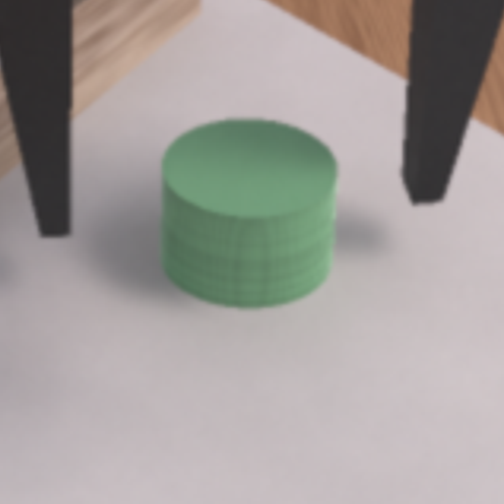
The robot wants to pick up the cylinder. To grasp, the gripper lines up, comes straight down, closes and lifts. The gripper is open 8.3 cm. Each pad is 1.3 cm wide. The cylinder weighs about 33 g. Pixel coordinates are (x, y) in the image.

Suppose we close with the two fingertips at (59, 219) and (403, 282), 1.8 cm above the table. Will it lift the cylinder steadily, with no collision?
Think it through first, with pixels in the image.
Way in: clear.
The fingers overlap it by 0.9 cm from their tips.
They only catch its edge, so the first finger pushes it aside.
Answer: No
